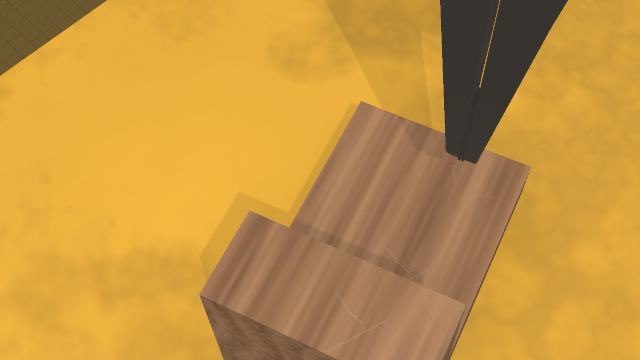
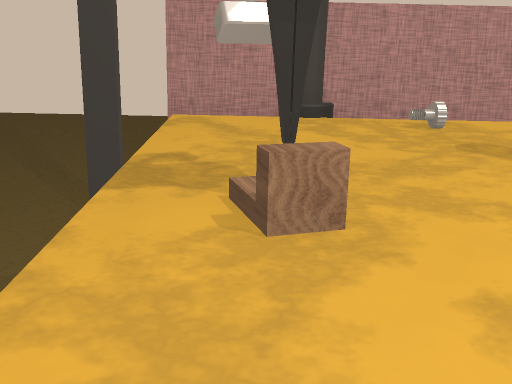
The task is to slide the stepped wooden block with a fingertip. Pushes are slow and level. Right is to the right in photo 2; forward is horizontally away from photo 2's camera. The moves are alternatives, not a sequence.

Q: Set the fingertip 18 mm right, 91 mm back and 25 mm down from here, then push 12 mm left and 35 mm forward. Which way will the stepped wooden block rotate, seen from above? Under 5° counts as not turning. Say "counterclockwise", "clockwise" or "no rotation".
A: no rotation

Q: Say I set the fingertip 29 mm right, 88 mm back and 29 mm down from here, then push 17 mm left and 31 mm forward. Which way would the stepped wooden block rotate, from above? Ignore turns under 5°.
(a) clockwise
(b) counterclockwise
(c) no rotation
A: c

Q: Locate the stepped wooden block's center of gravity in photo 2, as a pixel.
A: (289, 192)

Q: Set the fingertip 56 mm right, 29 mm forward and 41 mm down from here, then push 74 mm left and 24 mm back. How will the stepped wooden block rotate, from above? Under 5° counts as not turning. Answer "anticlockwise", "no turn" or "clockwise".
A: anticlockwise

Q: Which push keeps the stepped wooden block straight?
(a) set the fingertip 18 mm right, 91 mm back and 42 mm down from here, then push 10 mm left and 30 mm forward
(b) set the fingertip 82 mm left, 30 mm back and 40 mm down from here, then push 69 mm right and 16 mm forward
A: (a)

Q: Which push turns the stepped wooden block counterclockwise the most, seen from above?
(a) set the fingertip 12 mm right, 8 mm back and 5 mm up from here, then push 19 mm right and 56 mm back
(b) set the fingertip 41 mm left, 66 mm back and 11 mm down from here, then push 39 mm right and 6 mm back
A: (b)

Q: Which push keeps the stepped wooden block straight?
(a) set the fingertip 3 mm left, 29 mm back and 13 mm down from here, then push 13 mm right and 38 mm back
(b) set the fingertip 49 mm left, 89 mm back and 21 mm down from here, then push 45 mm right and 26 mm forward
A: (a)

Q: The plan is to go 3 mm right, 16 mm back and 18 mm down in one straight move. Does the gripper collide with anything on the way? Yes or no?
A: No

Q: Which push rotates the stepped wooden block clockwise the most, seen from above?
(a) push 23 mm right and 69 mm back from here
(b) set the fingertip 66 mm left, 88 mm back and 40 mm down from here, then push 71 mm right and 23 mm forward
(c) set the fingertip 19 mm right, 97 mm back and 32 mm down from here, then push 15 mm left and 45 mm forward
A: (a)

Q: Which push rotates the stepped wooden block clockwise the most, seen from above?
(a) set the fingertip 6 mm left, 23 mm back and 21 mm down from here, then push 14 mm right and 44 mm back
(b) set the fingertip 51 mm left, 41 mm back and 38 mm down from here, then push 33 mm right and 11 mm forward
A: (b)
